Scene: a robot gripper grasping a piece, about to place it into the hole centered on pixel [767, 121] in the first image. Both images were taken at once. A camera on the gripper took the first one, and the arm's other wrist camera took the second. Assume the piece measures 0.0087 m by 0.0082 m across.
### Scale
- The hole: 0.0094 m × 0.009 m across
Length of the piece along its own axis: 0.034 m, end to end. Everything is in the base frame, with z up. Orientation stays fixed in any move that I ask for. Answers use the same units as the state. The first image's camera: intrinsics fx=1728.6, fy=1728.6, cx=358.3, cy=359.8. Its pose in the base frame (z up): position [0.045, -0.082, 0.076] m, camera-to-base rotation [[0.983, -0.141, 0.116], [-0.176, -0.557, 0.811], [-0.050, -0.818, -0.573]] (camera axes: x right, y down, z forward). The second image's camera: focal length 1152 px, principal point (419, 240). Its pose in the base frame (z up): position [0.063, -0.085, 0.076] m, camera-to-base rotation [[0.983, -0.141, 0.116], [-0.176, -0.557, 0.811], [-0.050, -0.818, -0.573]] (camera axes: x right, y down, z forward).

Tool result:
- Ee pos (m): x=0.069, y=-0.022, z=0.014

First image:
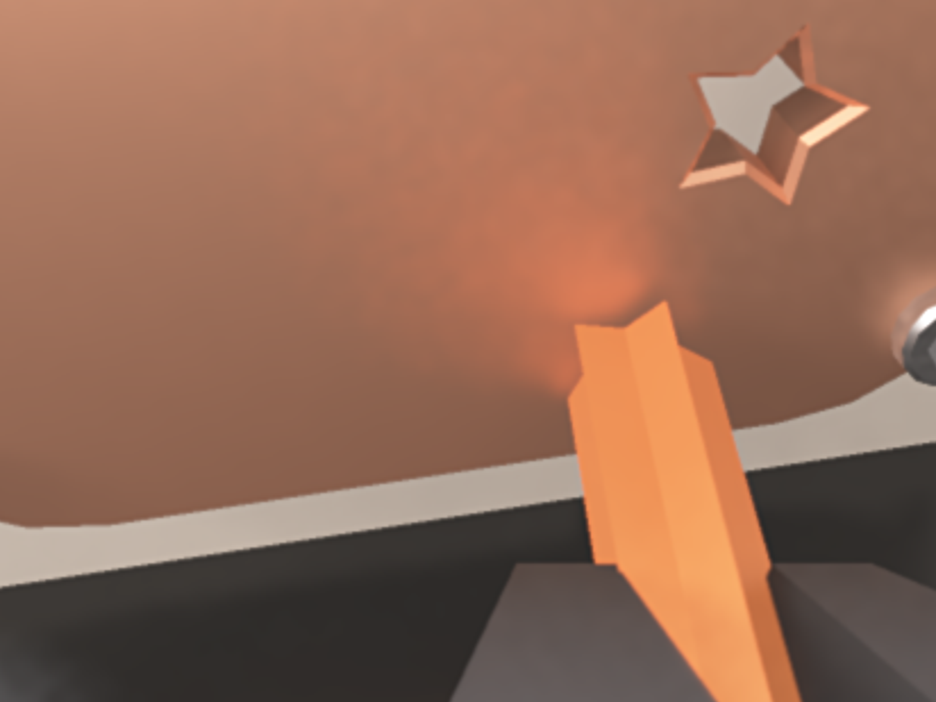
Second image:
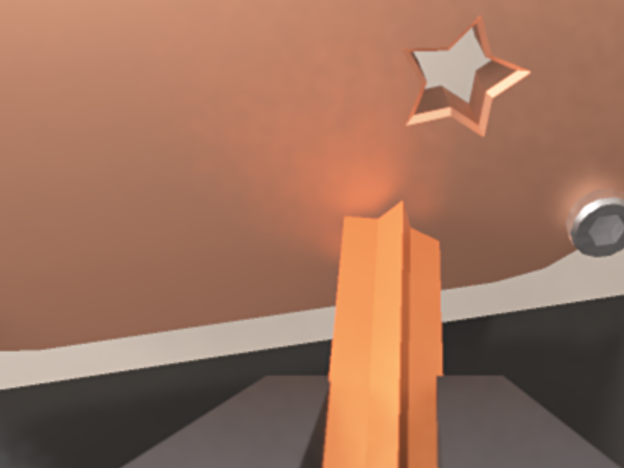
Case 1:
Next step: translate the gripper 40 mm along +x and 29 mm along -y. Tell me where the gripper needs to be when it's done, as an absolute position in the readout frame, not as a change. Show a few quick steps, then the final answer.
Now at x=0.069, y=-0.022, z=0.014
Move by x=0.040, y=-0.029, z=0.000
x: 0.069 + 0.040 = 0.109
y: -0.022 - 0.029 = -0.051
z: 0.014 + 0.000 = 0.014
Answer: x=0.109, y=-0.051, z=0.014
